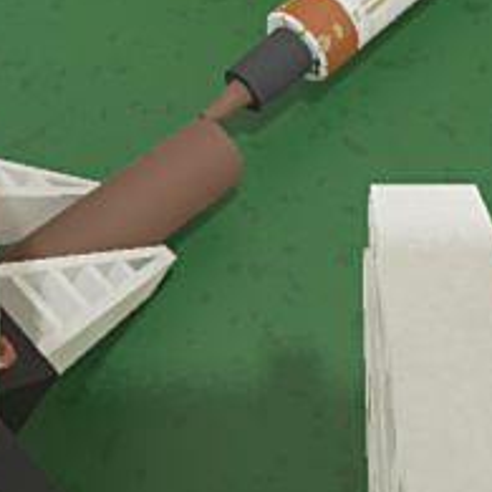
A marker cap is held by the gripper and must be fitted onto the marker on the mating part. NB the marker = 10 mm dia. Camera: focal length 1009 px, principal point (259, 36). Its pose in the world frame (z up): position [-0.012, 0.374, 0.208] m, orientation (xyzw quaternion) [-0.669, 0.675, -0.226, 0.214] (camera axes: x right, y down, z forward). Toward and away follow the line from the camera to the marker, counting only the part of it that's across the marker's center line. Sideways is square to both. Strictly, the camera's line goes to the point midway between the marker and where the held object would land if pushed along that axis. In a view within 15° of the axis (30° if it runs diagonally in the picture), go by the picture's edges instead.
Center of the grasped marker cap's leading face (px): (217, 149)
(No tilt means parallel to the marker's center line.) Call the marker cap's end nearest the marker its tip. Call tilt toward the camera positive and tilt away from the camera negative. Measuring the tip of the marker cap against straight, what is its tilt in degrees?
-8°
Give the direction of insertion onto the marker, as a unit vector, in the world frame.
[0.69, -0.72, 0.00]
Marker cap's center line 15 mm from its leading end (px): (151, 197)
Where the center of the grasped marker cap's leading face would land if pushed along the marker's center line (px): (222, 145)
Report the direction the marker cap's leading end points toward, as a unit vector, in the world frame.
[0.69, -0.71, -0.15]
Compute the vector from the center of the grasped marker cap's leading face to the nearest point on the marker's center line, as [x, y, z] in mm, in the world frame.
[2.9, 2.8, 3.3]
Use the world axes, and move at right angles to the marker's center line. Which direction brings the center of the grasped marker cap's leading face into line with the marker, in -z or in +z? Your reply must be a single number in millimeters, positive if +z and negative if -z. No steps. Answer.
3.3
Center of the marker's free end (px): (205, 121)
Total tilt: 9 degrees
